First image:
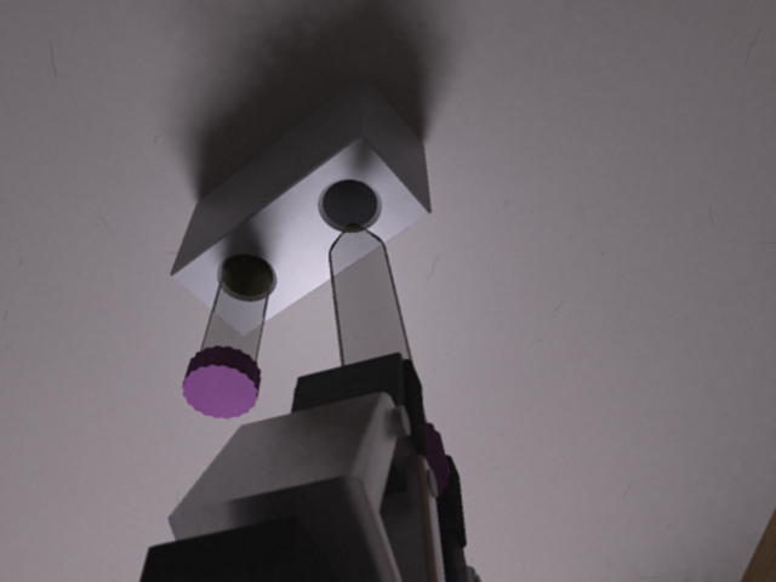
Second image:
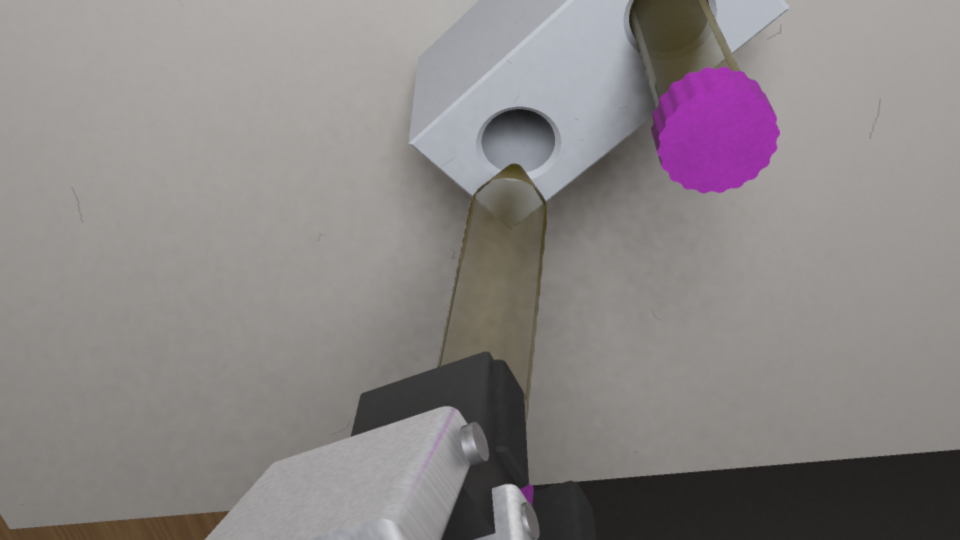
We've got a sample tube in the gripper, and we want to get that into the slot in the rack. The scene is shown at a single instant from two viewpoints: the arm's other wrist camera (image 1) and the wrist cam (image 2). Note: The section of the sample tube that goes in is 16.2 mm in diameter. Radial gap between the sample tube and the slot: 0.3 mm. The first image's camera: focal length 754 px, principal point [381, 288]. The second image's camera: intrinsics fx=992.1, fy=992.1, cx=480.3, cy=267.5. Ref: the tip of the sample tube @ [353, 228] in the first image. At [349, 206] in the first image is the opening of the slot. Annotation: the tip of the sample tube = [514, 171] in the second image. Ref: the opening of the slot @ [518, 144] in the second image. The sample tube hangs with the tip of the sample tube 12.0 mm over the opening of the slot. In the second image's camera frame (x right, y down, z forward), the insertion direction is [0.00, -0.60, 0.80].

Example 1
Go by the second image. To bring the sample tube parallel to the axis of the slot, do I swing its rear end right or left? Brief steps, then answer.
Tip at [514, 171]
50 mm back along its center line: [491, 326]
If it were straight, that would be at [523, 318]
The difference has a component of 32.3 px left
At about 5.61 px/mm, that's 32.3 / 5.61 = 5.8 mm
Its rear end leans asin(5.8 / 50) = 7° that way, so its tip points right
Answer: Right
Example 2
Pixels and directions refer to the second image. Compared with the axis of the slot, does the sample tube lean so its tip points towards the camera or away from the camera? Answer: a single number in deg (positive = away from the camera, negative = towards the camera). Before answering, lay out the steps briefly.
Tip at [514, 171]
50 mm back along its center line: [491, 326]
If it were straight, that would be at [523, 318]
The difference has a component of 7.4 px away from the camera
At about 4.29 px/mm, that's 7.4 / 4.29 = 1.7 mm
Its rear end leans asin(1.7 / 50) = 2° that way, so its tip points towards the camera
Answer: -2
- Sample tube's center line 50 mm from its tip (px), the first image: [371, 336]
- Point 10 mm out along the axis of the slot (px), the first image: [348, 223]
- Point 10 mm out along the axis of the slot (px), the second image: [520, 167]
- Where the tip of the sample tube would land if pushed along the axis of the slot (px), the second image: [513, 143]
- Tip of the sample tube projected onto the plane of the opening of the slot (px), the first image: [354, 207]
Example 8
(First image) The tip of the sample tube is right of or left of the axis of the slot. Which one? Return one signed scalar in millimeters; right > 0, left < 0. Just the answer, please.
+1.2
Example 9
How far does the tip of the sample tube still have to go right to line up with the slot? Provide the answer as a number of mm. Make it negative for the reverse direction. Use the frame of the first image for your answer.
-1.2
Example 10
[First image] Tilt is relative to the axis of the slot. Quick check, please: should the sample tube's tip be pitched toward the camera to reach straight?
Yes
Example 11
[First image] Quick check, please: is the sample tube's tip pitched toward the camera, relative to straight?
No
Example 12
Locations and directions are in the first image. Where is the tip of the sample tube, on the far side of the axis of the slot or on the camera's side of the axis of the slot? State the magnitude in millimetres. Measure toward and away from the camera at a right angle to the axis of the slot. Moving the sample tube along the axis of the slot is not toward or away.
Far side, 0.4 mm
